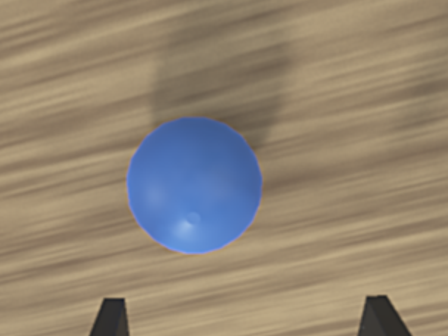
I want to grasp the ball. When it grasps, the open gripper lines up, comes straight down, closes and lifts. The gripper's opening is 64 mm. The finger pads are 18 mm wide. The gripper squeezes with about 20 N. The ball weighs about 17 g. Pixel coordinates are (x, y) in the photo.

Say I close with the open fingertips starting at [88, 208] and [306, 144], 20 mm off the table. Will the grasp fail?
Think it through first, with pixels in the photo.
Way in: clear.
The fingers overlap it by 18 mm from their tips.
Width at the pads: 37 mm
Once gripped, the pads press on it about 5° from head-on.
Weight: about 17 g
Center of mass: [194, 186], 3 mm horizontally from the middle of where it's gripped
The pads can hold that.
Answer: No.
